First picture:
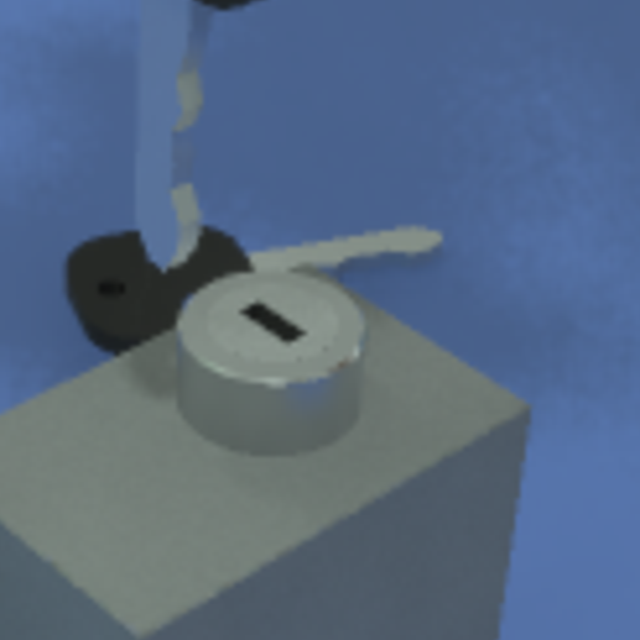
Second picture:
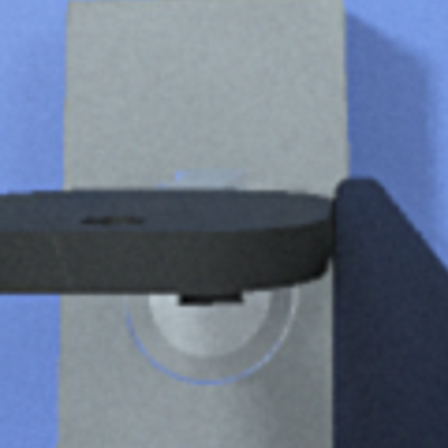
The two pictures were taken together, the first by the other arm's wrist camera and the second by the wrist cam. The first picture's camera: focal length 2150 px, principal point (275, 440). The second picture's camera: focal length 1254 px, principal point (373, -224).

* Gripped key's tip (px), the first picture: (167, 260)
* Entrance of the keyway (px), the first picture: (272, 322)
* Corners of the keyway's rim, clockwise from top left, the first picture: (238, 311), (258, 301), (307, 334), (287, 344)
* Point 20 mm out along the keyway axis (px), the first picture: (281, 138)
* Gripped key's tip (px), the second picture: (215, 179)
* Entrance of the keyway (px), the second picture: (210, 291)
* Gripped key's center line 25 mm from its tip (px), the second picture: (175, 207)
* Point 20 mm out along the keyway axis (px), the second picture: (189, 331)
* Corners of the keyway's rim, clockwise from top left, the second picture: (176, 279), (243, 276), (243, 303), (176, 306)
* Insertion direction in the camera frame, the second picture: [-0.04, 0.22, 0.97]
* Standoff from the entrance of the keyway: 11.4 mm
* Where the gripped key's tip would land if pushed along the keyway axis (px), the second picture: (224, 170)
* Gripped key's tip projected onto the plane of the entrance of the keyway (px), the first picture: (165, 364)

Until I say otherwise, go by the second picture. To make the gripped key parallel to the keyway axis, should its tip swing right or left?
Left

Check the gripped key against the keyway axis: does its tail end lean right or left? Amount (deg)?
2° left

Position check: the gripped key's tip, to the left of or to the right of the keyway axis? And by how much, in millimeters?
1.1 mm right

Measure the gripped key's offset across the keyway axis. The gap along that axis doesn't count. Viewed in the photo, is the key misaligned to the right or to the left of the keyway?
Right

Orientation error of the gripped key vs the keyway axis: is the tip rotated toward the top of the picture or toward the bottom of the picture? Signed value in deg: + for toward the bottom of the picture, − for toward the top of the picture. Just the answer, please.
0

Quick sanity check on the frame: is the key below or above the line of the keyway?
Above

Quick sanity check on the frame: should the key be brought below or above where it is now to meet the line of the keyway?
Below
